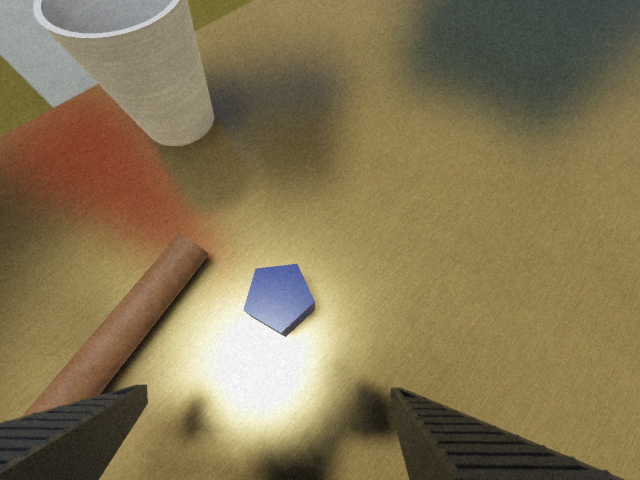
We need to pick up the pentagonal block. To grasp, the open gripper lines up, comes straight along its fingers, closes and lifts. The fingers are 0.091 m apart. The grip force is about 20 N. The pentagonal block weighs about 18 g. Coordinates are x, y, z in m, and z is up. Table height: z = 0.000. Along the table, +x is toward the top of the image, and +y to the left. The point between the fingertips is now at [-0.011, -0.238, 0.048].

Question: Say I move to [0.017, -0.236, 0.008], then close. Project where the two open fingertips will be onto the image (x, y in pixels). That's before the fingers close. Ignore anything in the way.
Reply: [196, 329] and [365, 331]

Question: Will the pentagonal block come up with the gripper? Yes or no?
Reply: No
